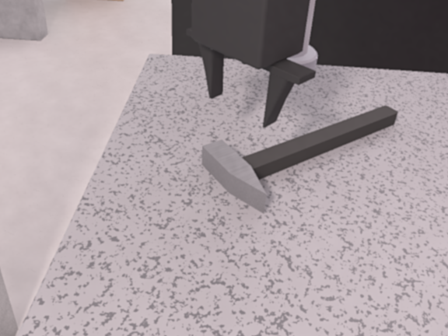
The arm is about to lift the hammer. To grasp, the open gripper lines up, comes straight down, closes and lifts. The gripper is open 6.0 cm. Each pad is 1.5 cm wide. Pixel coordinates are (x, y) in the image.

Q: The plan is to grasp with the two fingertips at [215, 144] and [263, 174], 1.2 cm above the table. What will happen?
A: It's held firmly, and lifts cleanly.
